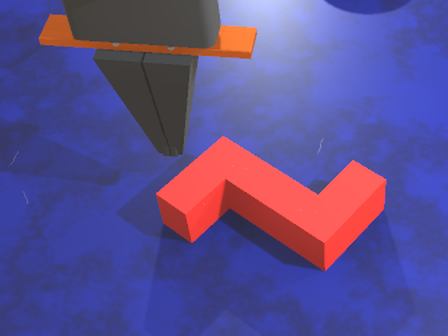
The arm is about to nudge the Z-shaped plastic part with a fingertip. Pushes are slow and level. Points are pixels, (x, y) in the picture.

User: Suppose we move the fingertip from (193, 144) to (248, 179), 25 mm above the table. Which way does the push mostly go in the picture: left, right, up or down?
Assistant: right

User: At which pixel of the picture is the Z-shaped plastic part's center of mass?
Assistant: (272, 201)

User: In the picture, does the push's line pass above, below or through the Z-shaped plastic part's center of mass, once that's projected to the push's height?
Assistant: Through it

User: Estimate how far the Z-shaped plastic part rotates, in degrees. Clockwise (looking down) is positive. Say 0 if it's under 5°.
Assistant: 0
